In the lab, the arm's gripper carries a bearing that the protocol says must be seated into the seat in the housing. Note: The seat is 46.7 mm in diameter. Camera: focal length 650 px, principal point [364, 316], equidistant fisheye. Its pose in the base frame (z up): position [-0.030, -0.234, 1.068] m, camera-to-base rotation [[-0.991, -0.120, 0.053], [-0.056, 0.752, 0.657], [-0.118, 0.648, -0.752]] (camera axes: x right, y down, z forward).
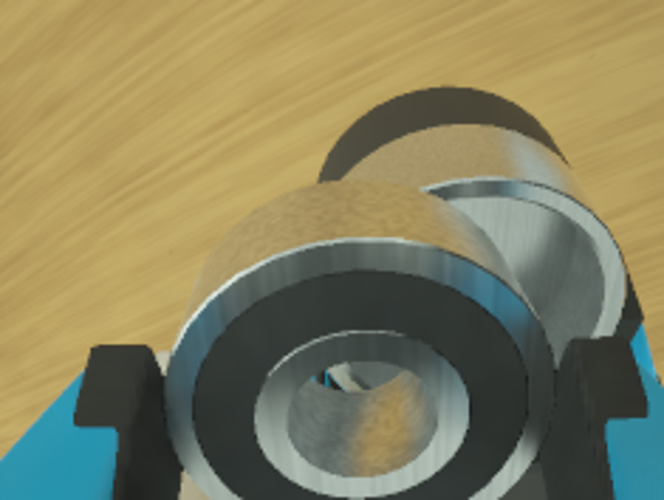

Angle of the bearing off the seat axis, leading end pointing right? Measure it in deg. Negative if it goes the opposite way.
-3
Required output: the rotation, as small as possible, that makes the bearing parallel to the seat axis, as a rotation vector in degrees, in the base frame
[-10, 1, -2]
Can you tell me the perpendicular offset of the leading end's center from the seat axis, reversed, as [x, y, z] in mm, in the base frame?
[-20.3, 8.8, -3.2]
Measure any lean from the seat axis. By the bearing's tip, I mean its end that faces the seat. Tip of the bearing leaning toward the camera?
No
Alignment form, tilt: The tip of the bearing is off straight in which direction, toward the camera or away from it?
The tip is off straight by 10° away from the camera.
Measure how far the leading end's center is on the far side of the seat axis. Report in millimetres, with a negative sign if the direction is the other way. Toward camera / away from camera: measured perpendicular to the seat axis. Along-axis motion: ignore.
-13
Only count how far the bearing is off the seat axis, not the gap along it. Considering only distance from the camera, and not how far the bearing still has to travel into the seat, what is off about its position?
It is too close to the camera
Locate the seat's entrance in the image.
[473, 321]
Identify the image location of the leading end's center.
[354, 340]
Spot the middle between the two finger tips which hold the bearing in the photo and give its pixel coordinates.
[360, 391]
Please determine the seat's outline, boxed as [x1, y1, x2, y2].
[333, 201, 606, 413]
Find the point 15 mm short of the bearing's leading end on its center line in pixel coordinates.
[361, 408]
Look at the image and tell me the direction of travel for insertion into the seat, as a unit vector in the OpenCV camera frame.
[-0.04, -0.65, 0.76]
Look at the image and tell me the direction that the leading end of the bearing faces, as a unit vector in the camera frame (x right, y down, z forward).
[-0.07, -0.51, 0.86]
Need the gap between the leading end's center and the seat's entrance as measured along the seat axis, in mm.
14 mm
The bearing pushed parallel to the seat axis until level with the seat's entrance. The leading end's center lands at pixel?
[352, 276]
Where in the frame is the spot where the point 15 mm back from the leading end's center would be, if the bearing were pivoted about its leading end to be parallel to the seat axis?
[358, 424]
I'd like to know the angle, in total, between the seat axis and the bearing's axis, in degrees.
10°
